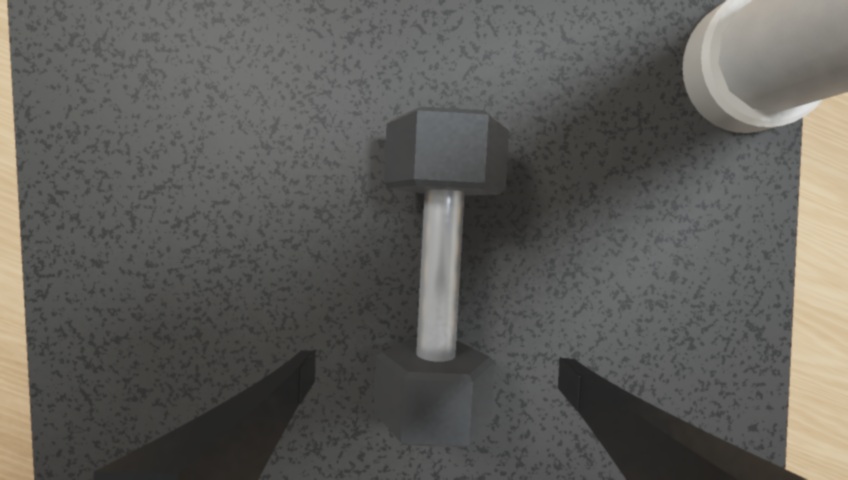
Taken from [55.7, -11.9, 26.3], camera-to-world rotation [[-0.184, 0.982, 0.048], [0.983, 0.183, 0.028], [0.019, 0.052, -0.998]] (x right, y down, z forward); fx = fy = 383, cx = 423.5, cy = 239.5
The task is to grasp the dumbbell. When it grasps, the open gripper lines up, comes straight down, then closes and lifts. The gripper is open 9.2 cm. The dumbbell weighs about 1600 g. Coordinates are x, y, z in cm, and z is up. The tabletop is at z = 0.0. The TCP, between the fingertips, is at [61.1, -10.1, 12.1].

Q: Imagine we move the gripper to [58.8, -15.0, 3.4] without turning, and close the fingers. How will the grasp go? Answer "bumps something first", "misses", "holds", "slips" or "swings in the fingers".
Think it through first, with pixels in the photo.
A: Open fingertips: [280, 257] and [434, 263]
Their height above the table: 3.4 cm
Way in: a finger hits the dumbbell at [442, 256].
Answer: bumps something first
